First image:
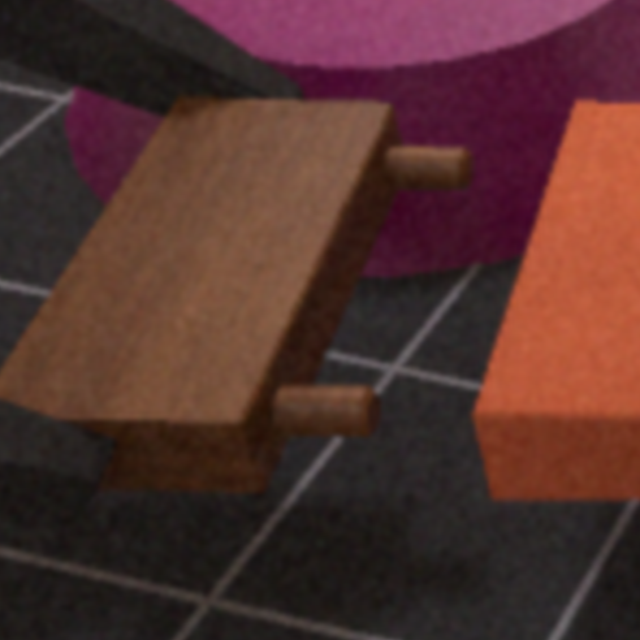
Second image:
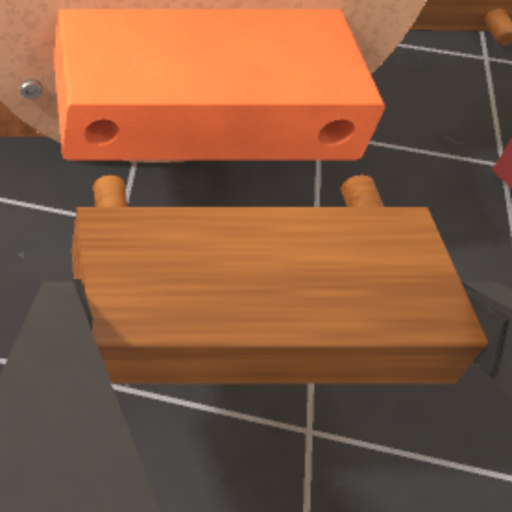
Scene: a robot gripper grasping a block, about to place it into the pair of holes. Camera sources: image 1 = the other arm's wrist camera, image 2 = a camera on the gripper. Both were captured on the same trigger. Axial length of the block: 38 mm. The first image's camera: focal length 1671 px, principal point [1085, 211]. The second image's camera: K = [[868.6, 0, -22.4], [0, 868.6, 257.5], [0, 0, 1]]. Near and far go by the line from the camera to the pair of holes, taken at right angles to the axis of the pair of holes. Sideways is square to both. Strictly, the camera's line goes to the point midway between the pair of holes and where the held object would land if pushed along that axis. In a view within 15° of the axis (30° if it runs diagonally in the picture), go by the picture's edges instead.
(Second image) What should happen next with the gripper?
It's lined up and straight, so guide it straight in.

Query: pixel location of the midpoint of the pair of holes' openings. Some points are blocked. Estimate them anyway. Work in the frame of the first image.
[538, 283]

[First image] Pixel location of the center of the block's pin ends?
[425, 280]

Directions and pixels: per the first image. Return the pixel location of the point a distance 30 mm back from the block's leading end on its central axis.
[165, 276]

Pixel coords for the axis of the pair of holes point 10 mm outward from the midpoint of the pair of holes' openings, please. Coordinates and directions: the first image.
[453, 281]

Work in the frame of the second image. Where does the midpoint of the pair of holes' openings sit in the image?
[219, 132]

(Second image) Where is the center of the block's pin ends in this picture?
[232, 183]

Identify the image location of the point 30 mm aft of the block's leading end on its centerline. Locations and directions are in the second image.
[268, 322]

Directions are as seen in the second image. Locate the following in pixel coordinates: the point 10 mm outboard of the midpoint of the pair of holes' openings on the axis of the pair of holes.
[229, 170]

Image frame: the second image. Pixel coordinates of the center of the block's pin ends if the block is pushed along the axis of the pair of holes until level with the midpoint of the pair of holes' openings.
[219, 132]

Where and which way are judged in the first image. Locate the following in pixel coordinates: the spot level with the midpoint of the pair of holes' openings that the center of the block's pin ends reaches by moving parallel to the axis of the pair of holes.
[538, 283]
